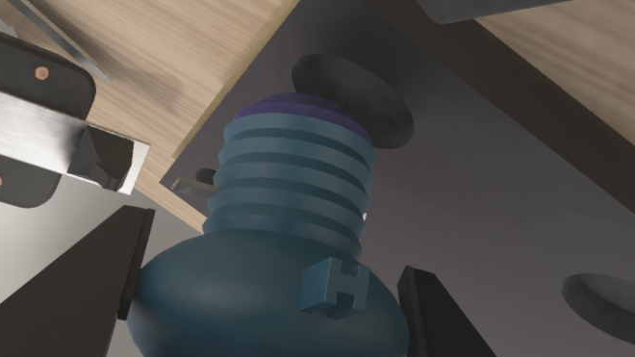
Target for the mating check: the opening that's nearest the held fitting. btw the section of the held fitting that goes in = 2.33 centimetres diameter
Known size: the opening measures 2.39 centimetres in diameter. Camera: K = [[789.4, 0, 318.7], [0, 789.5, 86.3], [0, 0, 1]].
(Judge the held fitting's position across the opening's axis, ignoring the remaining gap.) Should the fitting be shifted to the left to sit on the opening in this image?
No
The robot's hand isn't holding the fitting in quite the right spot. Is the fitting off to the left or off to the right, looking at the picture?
It's off to the left.
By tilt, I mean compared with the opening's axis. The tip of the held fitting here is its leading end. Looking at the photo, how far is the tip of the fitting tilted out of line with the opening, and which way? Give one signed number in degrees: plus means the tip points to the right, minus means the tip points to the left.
-22°
